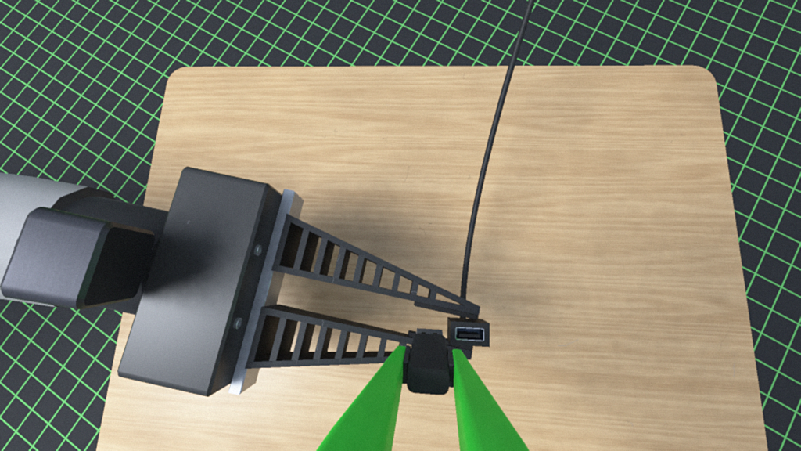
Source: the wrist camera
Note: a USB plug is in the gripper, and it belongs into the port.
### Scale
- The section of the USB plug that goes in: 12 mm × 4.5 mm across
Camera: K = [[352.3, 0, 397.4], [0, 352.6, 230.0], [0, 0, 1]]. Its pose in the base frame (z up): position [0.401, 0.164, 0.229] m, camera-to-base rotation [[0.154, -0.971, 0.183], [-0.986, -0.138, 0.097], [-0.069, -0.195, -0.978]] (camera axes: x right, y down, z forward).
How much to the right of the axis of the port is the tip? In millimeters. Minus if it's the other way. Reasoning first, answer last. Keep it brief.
Tip at (429, 333), port at (469, 334)
Gap along the axis ≈ 0.7 mm
Pushed straight in, it lands at (429, 333)
Its miss has a component of 40.5 px left
Scale that way ≈ 2.15 px/mm
Offset = 40.5 / 2.15 = 18.8 mm
Answer: -18.8

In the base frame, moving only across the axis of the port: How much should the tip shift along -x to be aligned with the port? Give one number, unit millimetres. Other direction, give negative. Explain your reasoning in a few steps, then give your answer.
Move right ≈ 18.8 mm, along [0.15, -0.99, 0.01]
Move toward the bottom of the picture ≈ 0.2 mm, along [-0.99, -0.15, -0.04]
x: 18.8 × 0.15 + 0.2 × -0.99 = 2.6 mm
Answer: -2.6

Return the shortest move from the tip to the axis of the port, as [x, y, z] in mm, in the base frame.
[2.6, -18.6, 0.2]

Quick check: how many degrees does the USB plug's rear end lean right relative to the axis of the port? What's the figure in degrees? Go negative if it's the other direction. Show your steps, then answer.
Tip at (429, 333)
30 mm back along its center line: (428, 362)
If it were straight, that would be at (430, 343)
The difference has a component of 1.9 px left
At about 2.61 px/mm, that's 1.9 / 2.61 = 0.7 mm
Its rear end leans asin(0.7 / 30) = 1° that way, so its tip points right
Answer: -1

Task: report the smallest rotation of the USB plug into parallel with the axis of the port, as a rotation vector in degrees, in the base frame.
[-1, 14, 0]

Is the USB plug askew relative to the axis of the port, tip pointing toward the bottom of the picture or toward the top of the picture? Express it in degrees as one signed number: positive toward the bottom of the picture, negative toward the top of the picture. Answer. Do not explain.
-14

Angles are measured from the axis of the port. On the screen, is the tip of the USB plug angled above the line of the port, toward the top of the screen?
Yes

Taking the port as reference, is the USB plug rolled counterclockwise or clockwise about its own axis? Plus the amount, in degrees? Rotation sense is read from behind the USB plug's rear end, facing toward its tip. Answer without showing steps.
0°

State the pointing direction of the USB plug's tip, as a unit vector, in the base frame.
[0.27, 0.01, -0.96]
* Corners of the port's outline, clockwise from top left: (456, 327), (483, 329), (483, 340), (456, 338)
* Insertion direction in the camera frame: [0.08, 0.16, 0.98]
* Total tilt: 14°
